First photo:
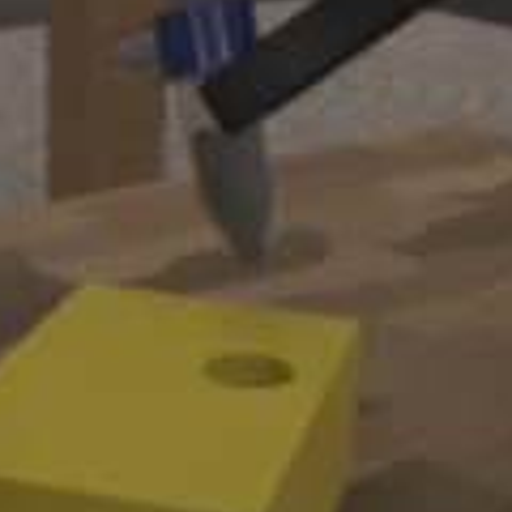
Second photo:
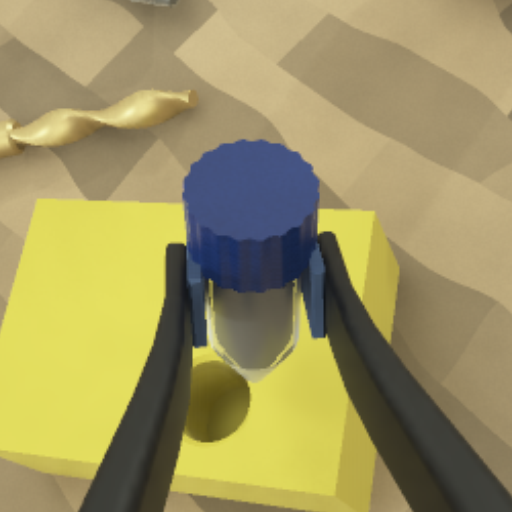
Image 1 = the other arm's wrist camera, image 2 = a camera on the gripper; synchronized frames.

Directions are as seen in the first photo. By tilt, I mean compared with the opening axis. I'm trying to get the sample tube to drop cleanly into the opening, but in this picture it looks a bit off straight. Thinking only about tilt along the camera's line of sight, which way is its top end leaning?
Away from the camera
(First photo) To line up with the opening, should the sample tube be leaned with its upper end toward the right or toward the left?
Its upper end should be leaned toward the right.
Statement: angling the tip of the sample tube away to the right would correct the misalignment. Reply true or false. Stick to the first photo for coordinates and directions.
false
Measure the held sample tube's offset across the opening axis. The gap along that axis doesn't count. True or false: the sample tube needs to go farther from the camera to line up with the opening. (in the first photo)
False
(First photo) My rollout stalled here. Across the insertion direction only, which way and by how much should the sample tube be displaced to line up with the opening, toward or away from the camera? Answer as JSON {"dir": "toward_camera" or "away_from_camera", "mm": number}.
{"dir": "toward_camera", "mm": 14}
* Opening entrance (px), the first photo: (249, 365)
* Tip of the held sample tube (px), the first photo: (254, 272)
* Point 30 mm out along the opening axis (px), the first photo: (255, 213)
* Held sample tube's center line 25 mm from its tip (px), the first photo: (229, 147)
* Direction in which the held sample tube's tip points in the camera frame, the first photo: [0.20, 0.98, -0.07]
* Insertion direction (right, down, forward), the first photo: [-0.04, 0.97, 0.23]
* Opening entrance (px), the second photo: (208, 399)
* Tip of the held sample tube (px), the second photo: (254, 373)
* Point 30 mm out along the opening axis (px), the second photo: (152, 358)
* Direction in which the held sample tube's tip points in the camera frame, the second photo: [0.00, 0.63, 0.78]
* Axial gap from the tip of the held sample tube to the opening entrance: 13 mm
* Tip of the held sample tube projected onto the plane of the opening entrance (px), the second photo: (274, 391)
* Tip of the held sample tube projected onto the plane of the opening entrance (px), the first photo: (251, 336)
